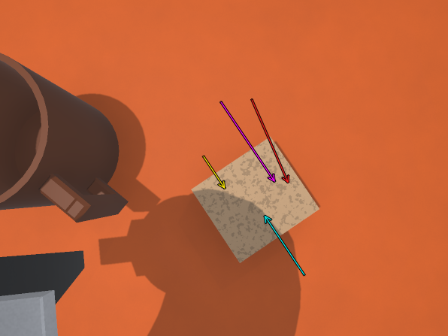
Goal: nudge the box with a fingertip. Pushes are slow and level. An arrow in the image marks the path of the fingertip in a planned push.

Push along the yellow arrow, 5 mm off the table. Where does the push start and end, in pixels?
From (203, 156) to (224, 187)

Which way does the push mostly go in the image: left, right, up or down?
down

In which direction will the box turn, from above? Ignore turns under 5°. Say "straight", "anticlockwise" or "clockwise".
anticlockwise
